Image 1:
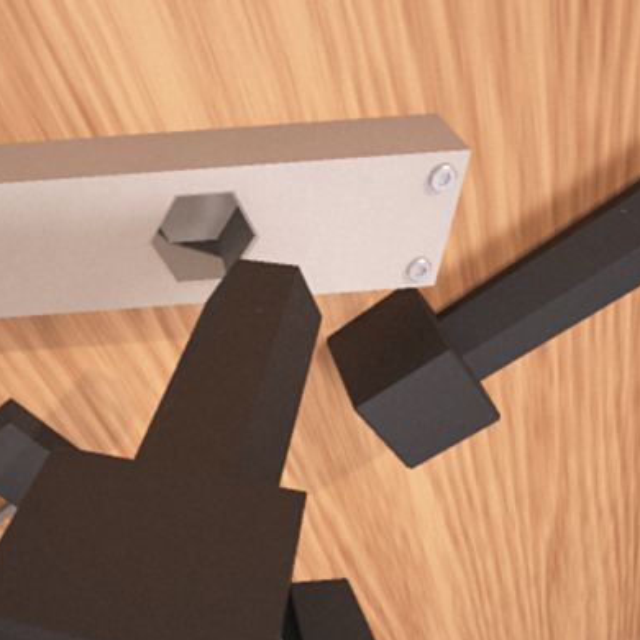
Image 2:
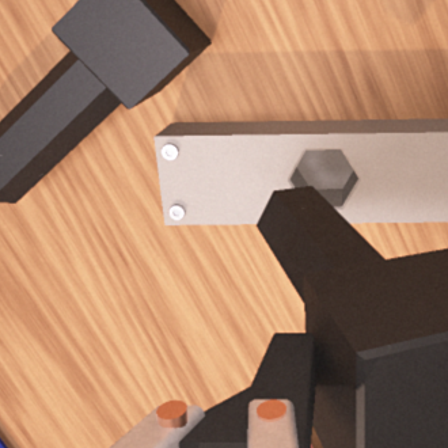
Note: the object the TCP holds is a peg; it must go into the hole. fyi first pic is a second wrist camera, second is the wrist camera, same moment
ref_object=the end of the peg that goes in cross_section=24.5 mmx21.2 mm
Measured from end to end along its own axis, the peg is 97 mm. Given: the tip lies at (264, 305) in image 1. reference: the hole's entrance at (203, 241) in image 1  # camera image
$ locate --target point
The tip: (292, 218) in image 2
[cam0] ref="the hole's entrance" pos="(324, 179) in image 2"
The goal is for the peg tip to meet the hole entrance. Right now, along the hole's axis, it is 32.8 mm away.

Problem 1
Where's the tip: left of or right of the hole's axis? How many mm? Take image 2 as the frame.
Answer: 8 mm left

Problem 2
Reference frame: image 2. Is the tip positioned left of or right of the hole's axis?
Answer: left

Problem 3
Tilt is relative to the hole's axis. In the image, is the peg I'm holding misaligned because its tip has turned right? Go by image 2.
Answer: No

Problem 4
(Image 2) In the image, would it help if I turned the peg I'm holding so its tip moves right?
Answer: Yes

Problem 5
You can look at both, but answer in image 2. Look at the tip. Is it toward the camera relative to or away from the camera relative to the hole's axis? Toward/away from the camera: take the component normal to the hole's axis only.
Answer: away

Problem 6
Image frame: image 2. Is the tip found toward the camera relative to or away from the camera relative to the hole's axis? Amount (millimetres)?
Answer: 4 mm away

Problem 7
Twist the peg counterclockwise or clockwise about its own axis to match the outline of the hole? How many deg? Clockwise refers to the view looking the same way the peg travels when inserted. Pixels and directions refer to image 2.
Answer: 0°

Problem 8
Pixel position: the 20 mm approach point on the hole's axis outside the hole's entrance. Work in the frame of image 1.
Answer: (214, 285)

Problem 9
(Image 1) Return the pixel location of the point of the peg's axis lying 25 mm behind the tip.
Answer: (239, 376)

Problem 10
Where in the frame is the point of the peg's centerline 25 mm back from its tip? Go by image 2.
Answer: (318, 250)

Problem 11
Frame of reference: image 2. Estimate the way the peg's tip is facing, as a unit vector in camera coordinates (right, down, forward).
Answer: [-0.35, -0.32, 0.88]

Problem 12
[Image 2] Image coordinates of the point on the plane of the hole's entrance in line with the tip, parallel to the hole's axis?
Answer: (300, 185)

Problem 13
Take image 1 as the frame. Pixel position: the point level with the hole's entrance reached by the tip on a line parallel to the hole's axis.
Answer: (239, 230)
